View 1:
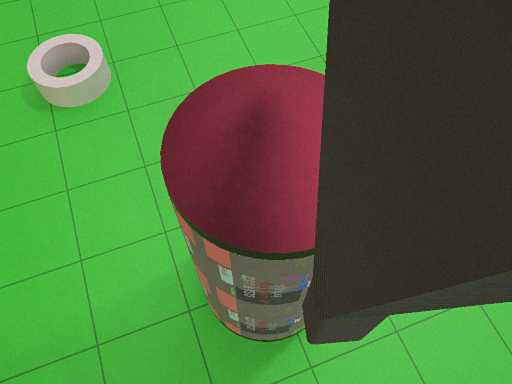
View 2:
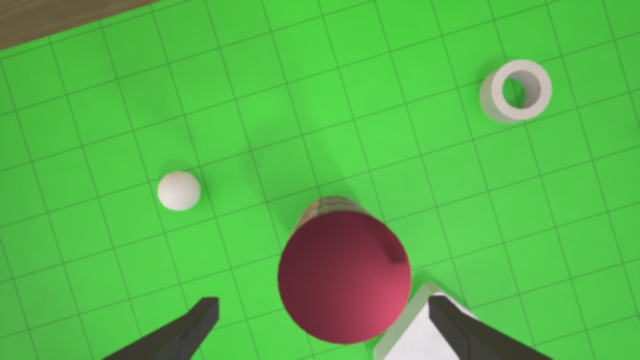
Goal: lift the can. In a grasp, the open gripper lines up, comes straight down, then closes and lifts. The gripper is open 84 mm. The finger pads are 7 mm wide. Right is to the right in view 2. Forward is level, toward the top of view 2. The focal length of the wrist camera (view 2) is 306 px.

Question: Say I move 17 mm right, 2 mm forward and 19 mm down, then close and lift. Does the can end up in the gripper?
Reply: No.
